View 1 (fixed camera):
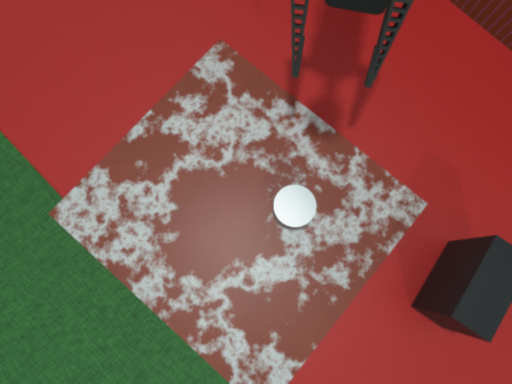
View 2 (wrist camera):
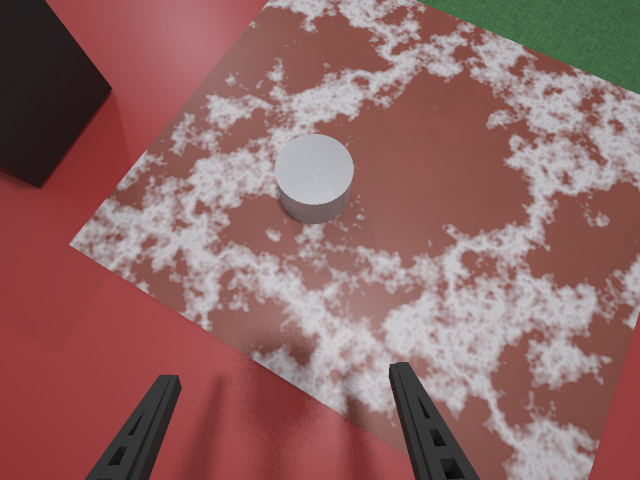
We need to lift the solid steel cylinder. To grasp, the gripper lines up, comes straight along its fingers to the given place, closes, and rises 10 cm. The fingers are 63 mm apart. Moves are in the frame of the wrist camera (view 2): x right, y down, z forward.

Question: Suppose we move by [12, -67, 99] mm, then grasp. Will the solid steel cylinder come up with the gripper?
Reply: No.

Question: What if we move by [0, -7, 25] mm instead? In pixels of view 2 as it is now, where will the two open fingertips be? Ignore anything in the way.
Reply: [206, 335] and [376, 326]

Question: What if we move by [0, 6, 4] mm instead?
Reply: [185, 394] and [386, 383]

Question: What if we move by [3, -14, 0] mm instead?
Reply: [191, 335] and [399, 324]

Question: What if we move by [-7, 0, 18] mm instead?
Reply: [179, 360] and [358, 351]
